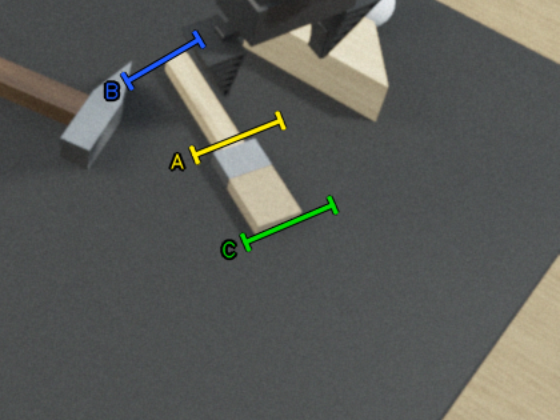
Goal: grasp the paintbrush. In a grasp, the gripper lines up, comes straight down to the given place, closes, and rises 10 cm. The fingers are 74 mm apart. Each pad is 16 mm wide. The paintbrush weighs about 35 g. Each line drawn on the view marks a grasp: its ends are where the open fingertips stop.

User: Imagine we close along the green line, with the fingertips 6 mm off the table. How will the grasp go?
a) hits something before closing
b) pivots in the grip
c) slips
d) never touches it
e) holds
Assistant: e
